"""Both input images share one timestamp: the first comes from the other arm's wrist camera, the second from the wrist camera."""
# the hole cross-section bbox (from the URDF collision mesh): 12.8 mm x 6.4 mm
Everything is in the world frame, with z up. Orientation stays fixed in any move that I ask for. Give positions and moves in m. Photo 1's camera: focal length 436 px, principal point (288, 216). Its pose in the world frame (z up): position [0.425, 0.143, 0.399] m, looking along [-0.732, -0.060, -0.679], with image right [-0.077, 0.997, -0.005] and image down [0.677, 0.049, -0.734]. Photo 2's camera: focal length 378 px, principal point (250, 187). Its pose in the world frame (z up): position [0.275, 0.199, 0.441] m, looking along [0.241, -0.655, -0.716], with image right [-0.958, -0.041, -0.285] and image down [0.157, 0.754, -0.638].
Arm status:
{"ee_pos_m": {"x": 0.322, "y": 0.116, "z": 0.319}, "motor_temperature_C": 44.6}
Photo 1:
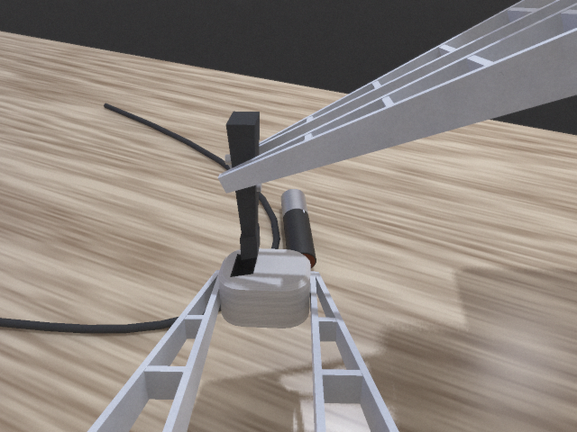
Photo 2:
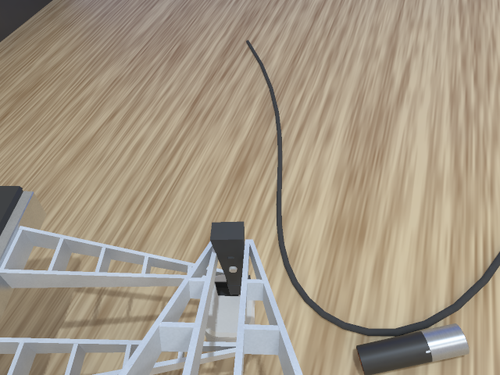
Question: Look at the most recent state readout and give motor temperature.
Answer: 44.6 C
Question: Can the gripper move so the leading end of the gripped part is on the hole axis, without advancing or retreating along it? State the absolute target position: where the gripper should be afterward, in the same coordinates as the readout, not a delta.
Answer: {"x": 0.327, "y": 0.114, "z": 0.320}
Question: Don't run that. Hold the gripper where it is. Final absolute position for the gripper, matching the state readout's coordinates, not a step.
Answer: {"x": 0.322, "y": 0.116, "z": 0.319}
